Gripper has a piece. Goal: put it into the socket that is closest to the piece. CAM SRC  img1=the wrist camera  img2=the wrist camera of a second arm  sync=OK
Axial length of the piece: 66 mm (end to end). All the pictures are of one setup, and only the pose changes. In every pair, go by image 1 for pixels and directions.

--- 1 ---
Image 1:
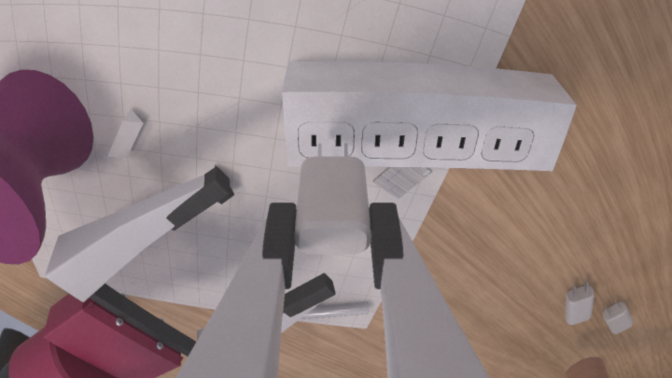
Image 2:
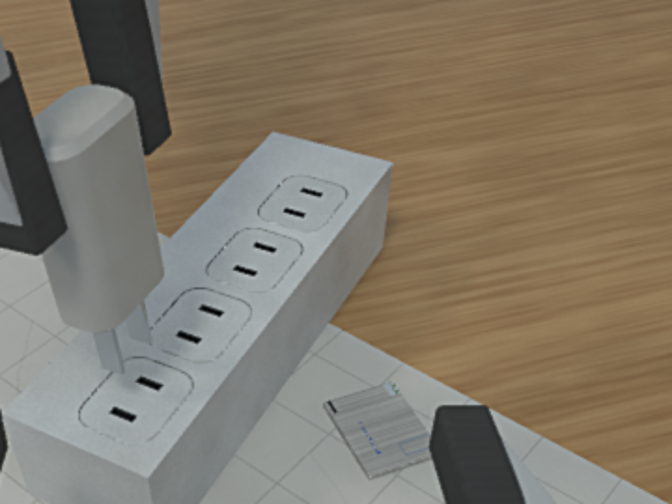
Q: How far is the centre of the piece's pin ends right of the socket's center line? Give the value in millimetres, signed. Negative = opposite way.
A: 3.5
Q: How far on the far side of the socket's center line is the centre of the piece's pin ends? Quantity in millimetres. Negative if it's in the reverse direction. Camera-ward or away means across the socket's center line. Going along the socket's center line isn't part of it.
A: -3.5
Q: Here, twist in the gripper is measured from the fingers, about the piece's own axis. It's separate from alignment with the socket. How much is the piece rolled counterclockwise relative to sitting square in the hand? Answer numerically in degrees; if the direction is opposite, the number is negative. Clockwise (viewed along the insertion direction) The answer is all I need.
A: 0
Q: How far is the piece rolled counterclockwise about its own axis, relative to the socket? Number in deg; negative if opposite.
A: 0
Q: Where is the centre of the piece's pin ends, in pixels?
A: [332, 148]
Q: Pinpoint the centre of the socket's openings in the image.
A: [326, 140]
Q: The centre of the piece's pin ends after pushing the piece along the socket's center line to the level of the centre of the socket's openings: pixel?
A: [332, 135]

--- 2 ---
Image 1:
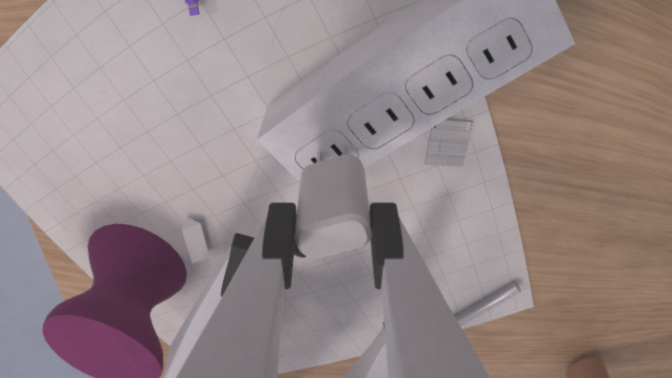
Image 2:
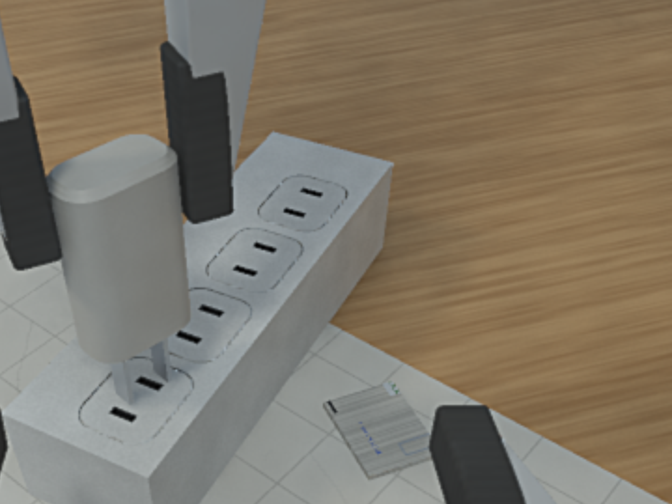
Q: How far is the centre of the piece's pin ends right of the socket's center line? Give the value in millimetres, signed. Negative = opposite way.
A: 3.0
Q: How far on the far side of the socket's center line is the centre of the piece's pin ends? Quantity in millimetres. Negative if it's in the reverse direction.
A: -2.6
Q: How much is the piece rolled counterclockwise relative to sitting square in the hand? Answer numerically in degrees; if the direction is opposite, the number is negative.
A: 18
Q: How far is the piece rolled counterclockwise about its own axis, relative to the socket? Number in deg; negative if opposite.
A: -20
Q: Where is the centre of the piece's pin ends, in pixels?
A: [332, 153]
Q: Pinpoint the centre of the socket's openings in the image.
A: [326, 156]
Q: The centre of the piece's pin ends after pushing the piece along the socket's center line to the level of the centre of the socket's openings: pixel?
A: [332, 152]
